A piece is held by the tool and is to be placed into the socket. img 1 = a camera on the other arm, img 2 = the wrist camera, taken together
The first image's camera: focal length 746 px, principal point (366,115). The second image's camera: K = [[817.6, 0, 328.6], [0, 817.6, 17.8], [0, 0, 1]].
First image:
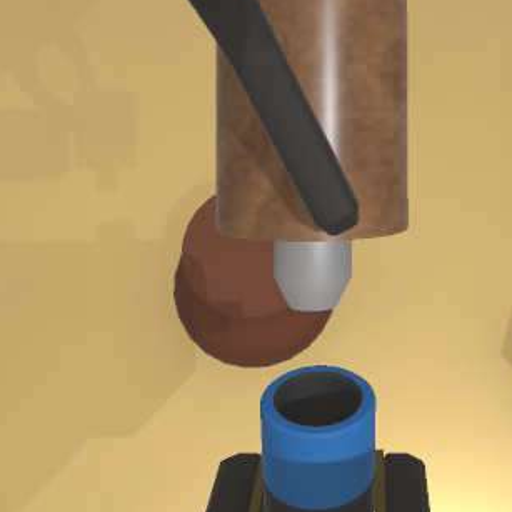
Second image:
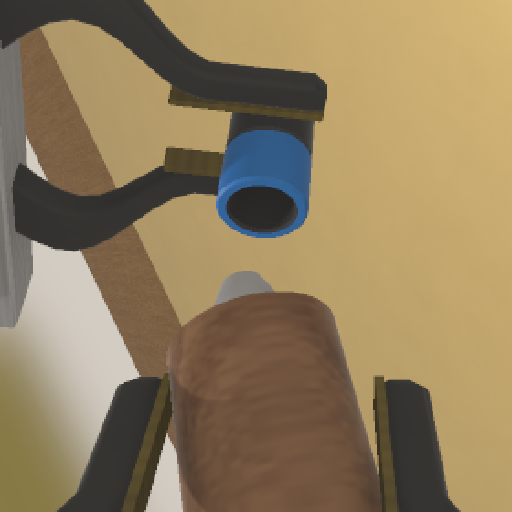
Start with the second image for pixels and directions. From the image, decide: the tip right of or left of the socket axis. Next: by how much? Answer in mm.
left, 1.5 mm
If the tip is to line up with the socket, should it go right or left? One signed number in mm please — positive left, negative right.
-1.5
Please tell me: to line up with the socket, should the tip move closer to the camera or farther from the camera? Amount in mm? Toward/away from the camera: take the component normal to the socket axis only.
farther, 0.3 mm
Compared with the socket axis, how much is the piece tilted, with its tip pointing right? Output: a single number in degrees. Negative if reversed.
-16
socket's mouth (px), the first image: (318,397)
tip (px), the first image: (313,305)
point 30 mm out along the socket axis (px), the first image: (314,151)
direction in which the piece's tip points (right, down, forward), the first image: [0.00, 1.00, -0.02]
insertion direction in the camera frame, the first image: [0.00, 0.97, 0.26]
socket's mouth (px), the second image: (261,210)
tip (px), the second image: (241,282)
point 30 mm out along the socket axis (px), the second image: (236,415)
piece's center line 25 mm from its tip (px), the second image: (279,480)
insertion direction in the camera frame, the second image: [0.03, -0.60, 0.80]
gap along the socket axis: 12.7 mm
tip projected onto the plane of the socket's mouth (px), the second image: (251,207)
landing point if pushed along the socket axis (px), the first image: (314,405)
